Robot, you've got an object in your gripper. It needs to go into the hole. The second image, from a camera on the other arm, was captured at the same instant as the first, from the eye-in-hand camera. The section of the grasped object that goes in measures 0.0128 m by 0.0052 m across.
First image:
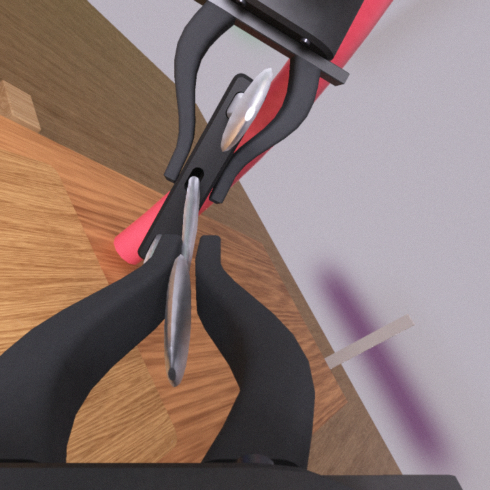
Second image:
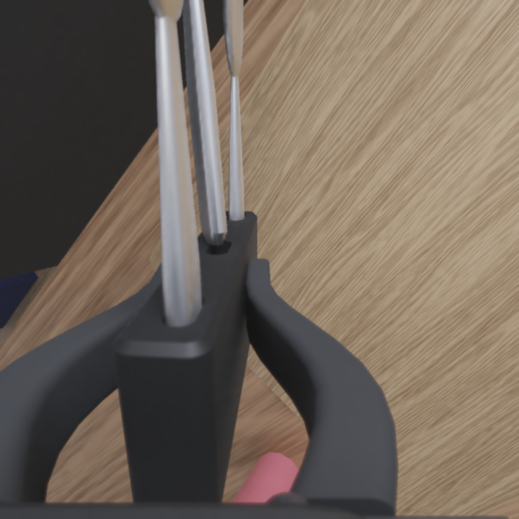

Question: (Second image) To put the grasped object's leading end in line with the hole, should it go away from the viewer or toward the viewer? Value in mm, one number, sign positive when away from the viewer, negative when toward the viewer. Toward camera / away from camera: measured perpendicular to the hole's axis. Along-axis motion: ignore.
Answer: -2.8

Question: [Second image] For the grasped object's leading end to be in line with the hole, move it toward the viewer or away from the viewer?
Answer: toward

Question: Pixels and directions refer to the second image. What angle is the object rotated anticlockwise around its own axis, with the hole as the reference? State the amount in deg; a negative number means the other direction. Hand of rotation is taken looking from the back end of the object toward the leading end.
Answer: +31.1

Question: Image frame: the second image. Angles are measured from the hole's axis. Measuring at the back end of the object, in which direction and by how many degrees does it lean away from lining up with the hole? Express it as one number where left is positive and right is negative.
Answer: +3.3°

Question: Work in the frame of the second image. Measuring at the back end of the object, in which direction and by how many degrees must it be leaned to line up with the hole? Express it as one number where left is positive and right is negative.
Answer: -3.3°

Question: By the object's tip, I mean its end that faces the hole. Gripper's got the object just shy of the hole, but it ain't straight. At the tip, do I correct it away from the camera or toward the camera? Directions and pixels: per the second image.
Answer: Away

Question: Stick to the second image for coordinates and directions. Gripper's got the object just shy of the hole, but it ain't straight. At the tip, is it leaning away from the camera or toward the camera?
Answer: Toward
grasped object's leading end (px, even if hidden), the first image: [194, 186]
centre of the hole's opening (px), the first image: [194, 180]
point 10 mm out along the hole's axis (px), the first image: [192, 184]
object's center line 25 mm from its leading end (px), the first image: [192, 203]
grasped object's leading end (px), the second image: [214, 243]
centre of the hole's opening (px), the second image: [219, 247]
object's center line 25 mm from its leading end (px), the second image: [206, 158]
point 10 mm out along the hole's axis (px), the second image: [218, 214]
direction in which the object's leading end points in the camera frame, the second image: [0.06, 0.97, 0.25]
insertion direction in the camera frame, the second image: [0.00, 0.95, 0.33]
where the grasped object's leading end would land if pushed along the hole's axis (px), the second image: [214, 244]
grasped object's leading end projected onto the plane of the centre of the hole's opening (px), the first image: [194, 185]

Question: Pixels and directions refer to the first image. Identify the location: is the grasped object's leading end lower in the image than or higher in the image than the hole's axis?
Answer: lower

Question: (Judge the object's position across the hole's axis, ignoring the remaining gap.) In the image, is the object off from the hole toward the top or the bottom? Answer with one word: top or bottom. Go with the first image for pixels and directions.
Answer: bottom
